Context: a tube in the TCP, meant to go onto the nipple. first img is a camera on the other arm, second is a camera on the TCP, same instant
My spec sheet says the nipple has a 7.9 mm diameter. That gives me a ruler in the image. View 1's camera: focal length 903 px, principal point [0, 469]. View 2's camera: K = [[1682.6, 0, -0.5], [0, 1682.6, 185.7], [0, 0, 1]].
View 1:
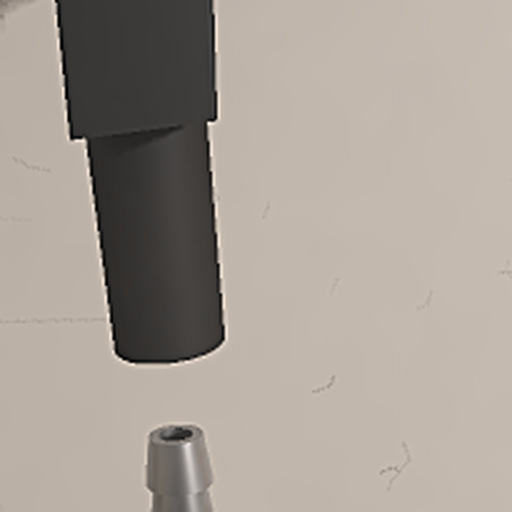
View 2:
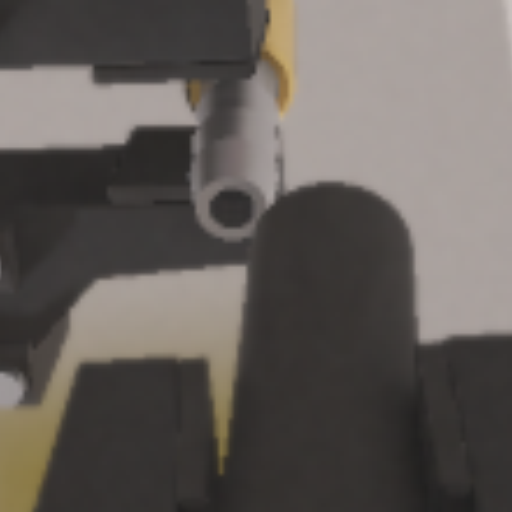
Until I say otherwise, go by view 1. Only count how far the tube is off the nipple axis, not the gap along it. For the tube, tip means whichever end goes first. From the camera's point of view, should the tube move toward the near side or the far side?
Toward the near side.
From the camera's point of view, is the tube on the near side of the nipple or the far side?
The far side.
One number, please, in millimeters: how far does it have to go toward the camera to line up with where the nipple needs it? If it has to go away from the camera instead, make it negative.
+8.3 mm
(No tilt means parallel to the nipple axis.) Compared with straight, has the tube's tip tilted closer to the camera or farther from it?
Farther from the camera.
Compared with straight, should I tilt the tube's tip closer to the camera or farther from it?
Closer to the camera.
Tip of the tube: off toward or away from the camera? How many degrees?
Away, 2°
